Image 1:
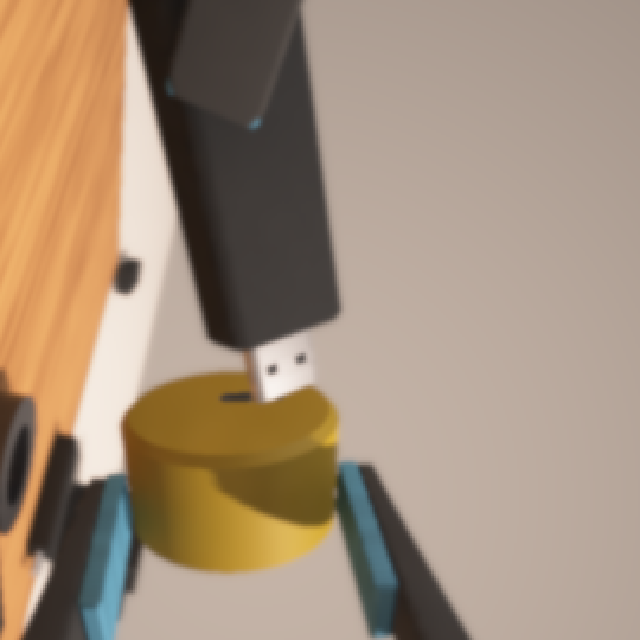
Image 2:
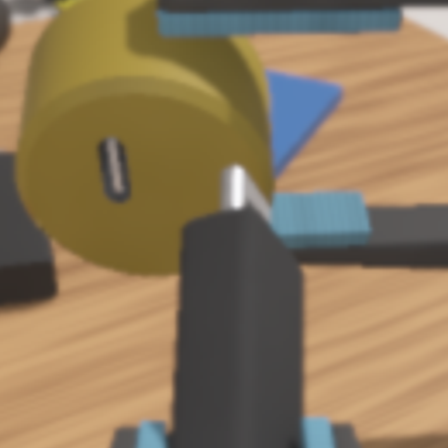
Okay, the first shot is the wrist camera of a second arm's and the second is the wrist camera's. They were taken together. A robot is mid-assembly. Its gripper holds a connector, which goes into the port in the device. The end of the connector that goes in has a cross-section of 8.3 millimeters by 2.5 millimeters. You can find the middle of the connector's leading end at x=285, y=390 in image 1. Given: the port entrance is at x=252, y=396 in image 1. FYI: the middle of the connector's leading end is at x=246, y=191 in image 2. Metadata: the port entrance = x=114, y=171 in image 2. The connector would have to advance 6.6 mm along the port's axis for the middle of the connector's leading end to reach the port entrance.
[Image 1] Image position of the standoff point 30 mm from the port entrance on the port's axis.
x=243, y=144
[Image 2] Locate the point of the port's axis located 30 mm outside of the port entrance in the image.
x=101, y=397
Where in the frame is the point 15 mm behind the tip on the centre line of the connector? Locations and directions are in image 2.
x=243, y=318
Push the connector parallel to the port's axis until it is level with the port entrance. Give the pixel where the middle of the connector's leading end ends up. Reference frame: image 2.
x=245, y=148
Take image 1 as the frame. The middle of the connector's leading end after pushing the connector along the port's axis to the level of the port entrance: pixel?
x=286, y=442
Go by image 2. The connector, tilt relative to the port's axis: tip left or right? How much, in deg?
2.2° right
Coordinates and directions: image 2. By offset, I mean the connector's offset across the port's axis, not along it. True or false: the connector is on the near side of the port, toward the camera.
True
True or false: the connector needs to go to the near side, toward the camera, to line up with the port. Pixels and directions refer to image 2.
False
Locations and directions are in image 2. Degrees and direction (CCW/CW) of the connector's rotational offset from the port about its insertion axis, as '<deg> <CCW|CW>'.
26.0 CCW
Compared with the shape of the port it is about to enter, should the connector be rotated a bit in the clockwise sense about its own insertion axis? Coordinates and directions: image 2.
Yes
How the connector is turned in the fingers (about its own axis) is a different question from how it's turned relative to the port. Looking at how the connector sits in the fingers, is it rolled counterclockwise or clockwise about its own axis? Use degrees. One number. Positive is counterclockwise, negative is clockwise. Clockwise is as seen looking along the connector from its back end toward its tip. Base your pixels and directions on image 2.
26.2
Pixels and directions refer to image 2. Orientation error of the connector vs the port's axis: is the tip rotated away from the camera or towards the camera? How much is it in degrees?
9.4° towards
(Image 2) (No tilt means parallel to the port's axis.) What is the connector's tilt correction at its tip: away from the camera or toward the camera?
The tip needs 9.4° away from the camera.
